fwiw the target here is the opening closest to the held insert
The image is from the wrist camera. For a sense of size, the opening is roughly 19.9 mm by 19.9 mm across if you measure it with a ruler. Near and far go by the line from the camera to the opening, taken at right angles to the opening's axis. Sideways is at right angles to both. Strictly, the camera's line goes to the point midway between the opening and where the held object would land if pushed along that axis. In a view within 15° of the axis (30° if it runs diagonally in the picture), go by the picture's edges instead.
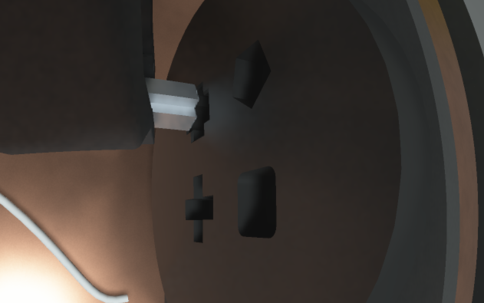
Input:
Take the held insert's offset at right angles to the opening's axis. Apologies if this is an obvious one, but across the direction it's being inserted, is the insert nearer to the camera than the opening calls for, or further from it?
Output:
further
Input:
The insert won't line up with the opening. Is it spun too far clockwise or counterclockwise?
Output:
It's spun 24° too far counterclockwise.
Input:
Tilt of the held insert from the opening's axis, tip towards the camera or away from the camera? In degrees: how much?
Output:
0°
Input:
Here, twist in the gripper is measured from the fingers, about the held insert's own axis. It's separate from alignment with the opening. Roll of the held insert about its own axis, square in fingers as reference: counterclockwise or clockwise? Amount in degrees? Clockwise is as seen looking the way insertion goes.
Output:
24° counterclockwise
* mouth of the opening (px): (196, 112)
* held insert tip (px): (190, 107)
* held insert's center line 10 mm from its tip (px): (165, 104)
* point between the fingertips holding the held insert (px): (136, 103)
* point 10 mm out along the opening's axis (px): (171, 109)
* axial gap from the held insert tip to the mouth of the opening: 1.3 mm
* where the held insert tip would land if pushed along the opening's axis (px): (193, 108)
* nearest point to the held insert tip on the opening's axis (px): (193, 112)
